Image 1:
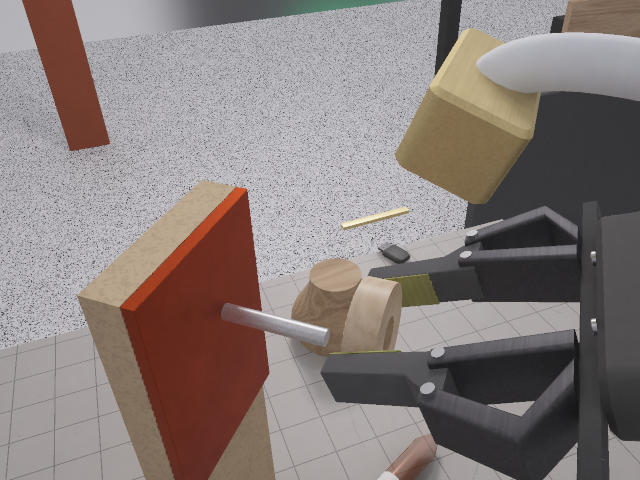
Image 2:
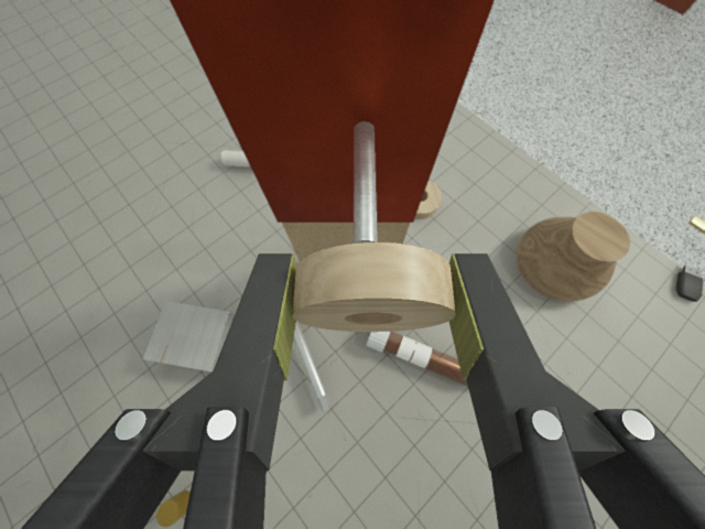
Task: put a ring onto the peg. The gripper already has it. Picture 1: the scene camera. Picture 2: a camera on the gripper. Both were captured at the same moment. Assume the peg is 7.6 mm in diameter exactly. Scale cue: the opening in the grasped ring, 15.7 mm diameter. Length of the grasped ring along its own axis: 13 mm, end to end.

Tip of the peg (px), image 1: [326, 337]
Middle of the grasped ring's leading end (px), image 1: [357, 328]
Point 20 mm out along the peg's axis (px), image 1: [373, 350]
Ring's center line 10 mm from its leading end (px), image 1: [381, 334]
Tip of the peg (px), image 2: [365, 245]
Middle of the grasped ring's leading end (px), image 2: [372, 273]
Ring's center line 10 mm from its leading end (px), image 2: [372, 308]
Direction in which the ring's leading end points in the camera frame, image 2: [0.00, -0.92, 0.38]
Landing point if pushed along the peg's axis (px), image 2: [371, 233]
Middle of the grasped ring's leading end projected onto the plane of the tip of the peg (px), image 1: [327, 320]
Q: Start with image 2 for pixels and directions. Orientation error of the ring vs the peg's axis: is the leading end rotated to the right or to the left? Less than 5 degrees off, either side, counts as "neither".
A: neither
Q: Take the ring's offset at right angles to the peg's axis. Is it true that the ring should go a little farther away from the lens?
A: Yes
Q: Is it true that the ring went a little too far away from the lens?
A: No
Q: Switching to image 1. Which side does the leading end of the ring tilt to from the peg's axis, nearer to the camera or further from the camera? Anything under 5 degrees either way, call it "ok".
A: ok
